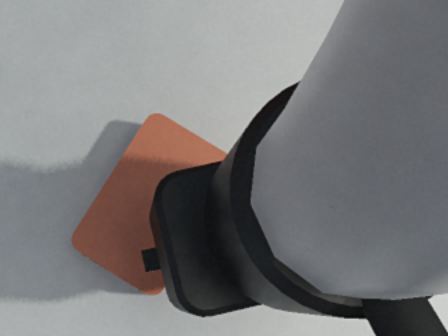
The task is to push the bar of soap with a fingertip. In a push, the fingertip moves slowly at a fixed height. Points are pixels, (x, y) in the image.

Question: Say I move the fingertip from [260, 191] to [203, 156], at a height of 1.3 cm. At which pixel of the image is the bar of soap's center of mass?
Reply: [153, 206]

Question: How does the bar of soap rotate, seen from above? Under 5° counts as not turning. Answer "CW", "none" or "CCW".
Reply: CCW
